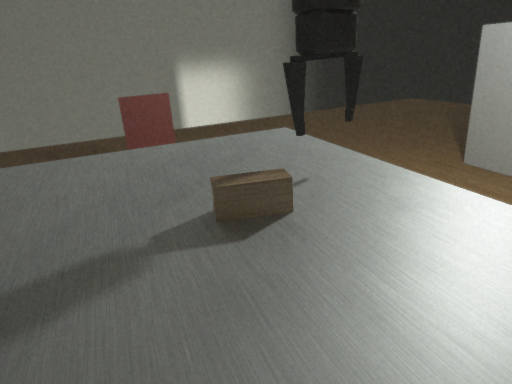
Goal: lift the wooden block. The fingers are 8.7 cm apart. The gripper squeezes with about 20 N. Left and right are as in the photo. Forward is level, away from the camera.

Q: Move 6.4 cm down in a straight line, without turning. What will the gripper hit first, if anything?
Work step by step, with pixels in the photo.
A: Path of the gripper's tip: (326, 127) to (326, 177)
Height above the table: 5.2 cm to -1.2 cm
After 5.2 cm, a finger hits the table at (347, 158).
Answer: The table
